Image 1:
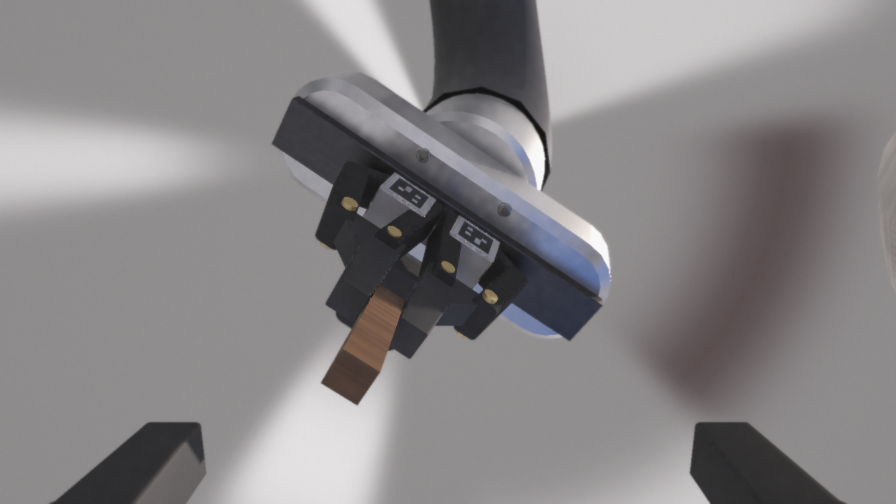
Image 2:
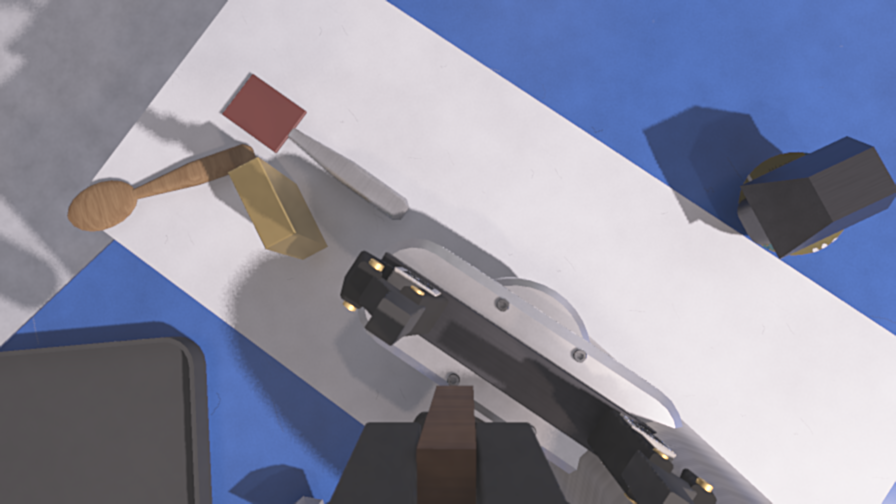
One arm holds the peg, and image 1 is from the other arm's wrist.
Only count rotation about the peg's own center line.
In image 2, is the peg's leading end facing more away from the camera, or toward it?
away

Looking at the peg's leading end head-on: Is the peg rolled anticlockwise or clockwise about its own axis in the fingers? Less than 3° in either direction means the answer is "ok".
ok
